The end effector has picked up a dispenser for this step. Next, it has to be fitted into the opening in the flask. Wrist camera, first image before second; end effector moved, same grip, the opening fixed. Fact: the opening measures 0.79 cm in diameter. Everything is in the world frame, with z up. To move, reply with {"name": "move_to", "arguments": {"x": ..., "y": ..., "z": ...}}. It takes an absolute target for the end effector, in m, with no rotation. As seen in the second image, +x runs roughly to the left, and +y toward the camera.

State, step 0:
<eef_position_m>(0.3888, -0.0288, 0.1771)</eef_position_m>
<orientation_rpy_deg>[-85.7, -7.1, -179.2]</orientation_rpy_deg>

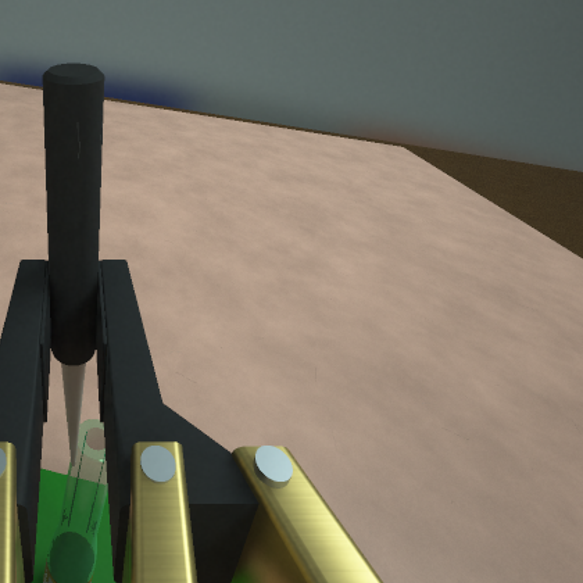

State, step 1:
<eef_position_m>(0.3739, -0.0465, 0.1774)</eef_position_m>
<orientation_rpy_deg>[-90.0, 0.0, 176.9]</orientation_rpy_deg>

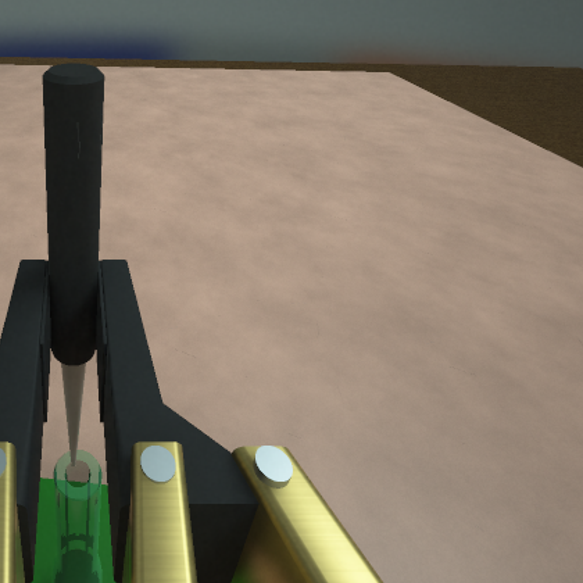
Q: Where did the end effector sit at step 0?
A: (0.3888, -0.0288, 0.1771)
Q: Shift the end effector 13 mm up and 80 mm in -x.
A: {"name": "move_to", "arguments": {"x": 0.2939, "y": -0.0465, "z": 0.1904}}
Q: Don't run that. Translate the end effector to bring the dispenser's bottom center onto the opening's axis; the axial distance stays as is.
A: {"name": "move_to", "arguments": {"x": 0.3725, "y": -0.0490, "z": 0.1774}}
